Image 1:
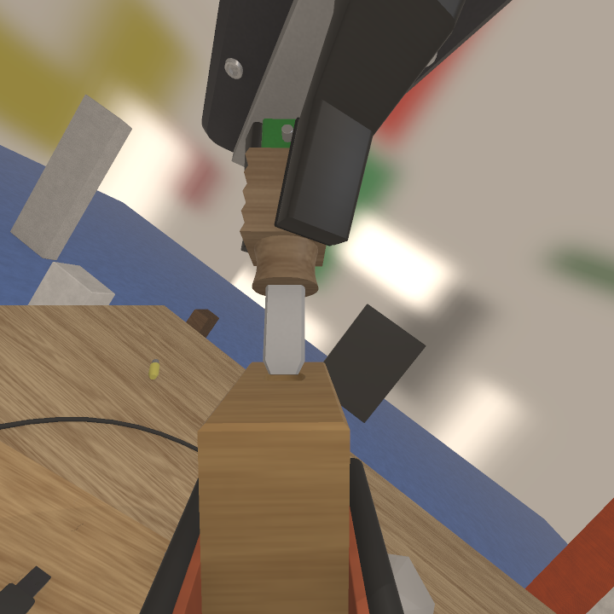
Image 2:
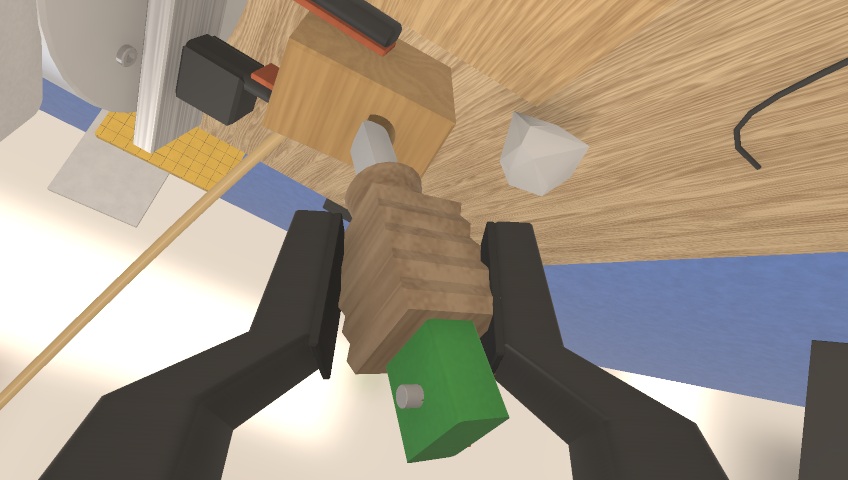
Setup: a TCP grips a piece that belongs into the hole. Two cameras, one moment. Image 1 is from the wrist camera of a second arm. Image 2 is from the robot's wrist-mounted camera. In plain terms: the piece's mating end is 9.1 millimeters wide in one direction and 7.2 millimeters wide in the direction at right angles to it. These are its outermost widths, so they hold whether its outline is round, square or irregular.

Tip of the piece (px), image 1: (283, 374)
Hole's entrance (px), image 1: (284, 376)
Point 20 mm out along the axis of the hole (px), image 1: (284, 286)
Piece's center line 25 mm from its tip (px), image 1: (286, 267)
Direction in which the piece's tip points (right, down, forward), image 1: [0.00, 0.97, -0.25]
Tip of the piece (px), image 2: (365, 132)
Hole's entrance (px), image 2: (374, 134)
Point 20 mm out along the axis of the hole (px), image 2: (364, 186)
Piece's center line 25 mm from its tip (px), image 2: (389, 214)
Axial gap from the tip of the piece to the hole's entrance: 1.1 mm
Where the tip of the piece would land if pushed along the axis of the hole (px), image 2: (366, 130)
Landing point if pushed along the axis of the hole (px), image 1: (283, 379)
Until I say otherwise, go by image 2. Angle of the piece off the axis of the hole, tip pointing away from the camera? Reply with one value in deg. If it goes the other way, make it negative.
-5
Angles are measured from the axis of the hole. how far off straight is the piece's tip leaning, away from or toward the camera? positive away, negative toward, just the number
-5°
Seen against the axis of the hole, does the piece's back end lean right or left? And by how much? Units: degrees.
17° right
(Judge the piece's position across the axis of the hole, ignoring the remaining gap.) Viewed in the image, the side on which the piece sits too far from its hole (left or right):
Left
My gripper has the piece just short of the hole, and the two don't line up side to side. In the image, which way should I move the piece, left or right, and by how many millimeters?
Right, 1.9 mm
